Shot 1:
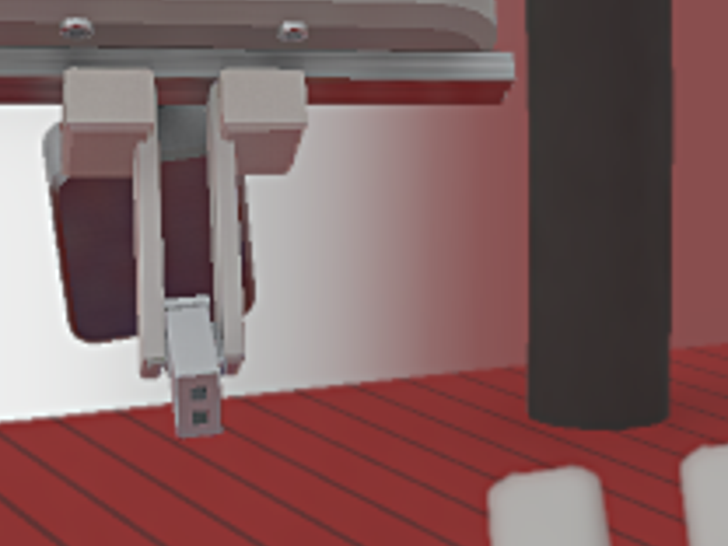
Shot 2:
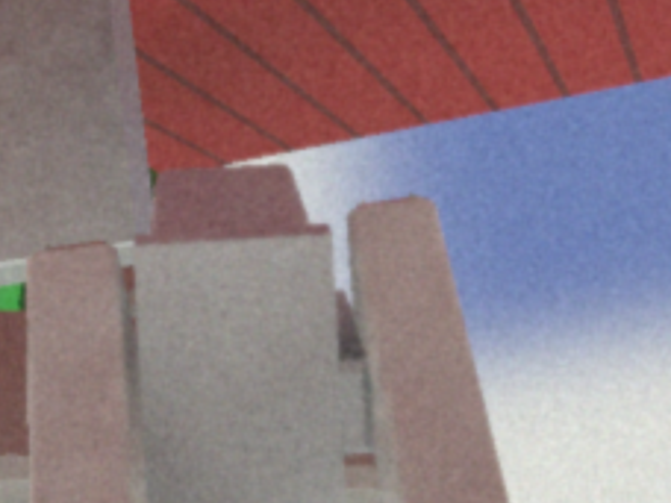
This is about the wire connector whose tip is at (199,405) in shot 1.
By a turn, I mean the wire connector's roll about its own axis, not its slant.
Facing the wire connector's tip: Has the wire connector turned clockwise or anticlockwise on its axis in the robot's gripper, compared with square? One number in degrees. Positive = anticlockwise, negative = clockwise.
5
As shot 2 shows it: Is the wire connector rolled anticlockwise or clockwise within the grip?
clockwise
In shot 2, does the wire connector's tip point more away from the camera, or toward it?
away
